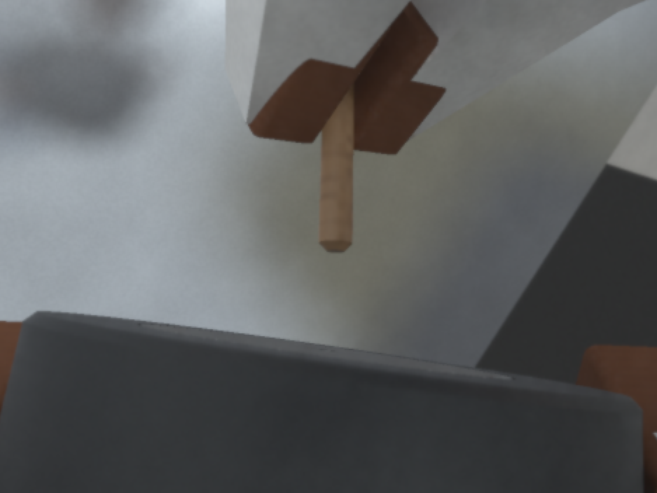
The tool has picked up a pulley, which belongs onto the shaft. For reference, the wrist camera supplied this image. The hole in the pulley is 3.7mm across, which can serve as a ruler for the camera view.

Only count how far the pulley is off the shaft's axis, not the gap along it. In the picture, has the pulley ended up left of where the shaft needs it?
Yes
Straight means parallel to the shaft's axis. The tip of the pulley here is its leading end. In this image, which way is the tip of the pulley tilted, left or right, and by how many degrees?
Right, 6 degrees
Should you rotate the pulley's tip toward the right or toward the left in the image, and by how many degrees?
Toward the left, 6°
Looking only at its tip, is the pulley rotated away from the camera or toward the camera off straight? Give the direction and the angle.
Toward the camera, 4°
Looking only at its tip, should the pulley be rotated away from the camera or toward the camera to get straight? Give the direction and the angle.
Away from the camera, 4°
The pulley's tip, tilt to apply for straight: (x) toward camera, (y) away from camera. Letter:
y
